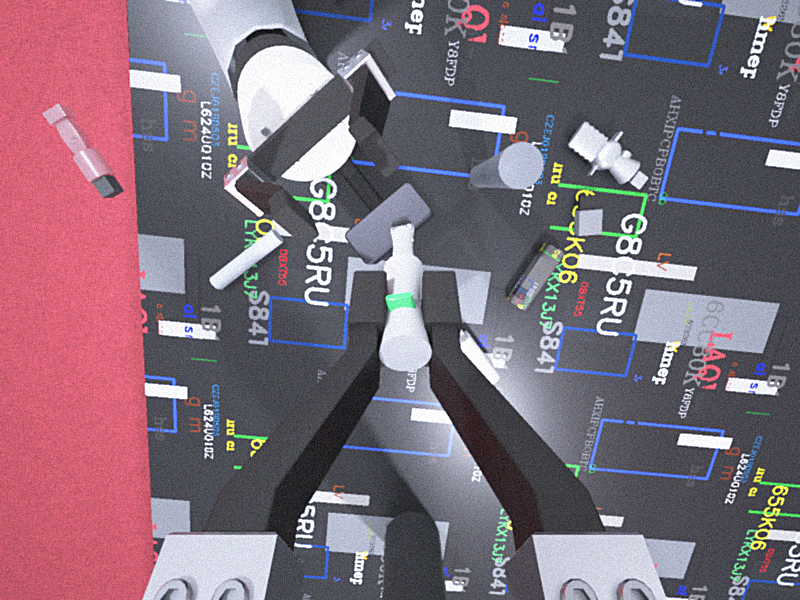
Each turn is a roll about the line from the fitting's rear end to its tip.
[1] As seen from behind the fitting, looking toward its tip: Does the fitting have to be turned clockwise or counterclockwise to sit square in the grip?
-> clockwise
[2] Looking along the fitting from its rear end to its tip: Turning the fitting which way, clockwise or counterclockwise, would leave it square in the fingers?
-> clockwise
